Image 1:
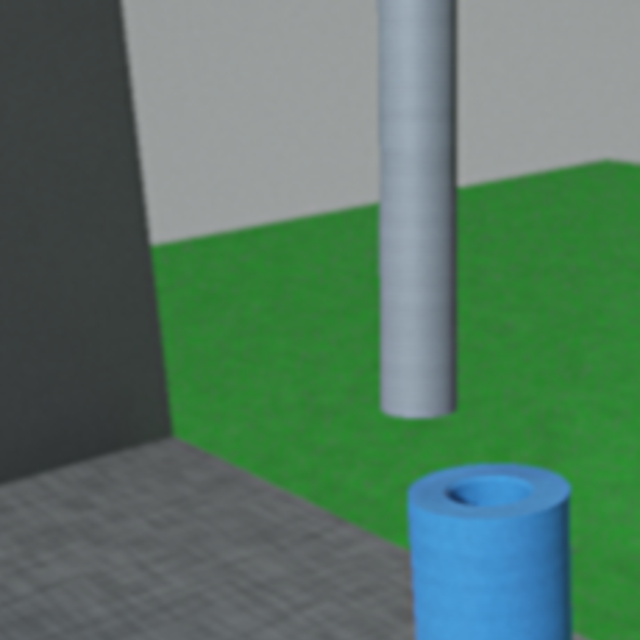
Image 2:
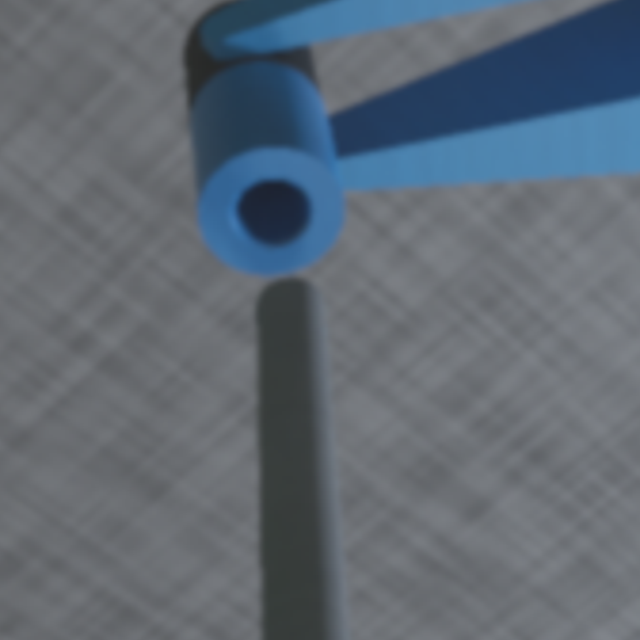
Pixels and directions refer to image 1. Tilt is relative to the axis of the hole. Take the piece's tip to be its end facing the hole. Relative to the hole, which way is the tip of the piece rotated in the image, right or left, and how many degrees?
Left, 3 degrees
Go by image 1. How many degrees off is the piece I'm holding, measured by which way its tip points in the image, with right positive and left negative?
-3°
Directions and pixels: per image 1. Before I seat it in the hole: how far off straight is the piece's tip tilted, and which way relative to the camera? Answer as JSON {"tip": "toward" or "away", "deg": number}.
{"tip": "toward", "deg": 3}
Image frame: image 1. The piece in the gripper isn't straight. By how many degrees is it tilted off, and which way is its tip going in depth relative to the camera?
3°, tip toward the camera
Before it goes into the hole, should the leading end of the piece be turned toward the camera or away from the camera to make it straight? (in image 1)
away
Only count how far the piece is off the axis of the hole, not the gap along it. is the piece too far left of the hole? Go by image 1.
yes
